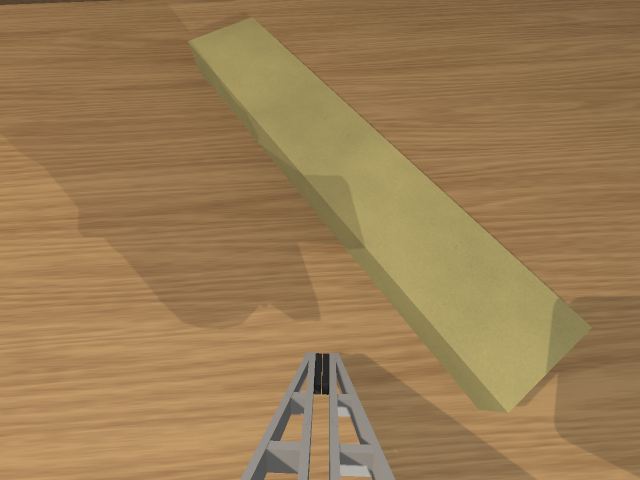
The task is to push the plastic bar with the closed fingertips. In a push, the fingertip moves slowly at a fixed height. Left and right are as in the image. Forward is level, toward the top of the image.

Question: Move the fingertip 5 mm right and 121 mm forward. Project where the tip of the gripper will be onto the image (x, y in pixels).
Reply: (331, 114)

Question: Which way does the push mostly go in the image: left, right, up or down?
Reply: up

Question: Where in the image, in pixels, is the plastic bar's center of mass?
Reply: (334, 159)

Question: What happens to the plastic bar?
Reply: It slides along with almost no turn.

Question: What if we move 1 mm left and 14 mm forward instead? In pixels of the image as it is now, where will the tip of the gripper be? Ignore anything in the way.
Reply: (318, 318)
